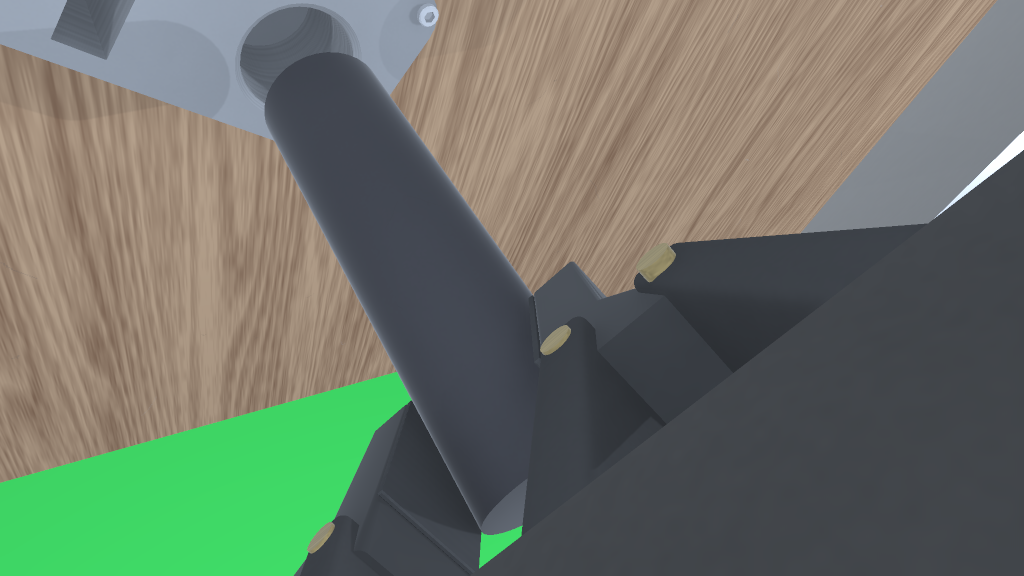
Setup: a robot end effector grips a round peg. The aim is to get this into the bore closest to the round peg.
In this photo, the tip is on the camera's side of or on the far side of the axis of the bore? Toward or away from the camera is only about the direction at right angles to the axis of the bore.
Camera's side

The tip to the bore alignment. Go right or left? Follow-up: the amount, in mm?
0.4 mm right

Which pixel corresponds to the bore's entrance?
(301, 65)

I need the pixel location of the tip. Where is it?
(325, 107)

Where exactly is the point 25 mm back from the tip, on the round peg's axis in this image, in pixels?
(363, 169)

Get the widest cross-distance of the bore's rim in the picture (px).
114

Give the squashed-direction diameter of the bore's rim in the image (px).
102

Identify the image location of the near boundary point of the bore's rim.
(272, 18)

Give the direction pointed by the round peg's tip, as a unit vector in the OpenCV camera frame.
[-0.50, -0.72, 0.48]

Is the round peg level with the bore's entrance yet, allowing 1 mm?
No

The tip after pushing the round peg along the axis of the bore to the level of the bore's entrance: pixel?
(297, 63)

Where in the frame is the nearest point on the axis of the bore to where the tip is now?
(328, 109)
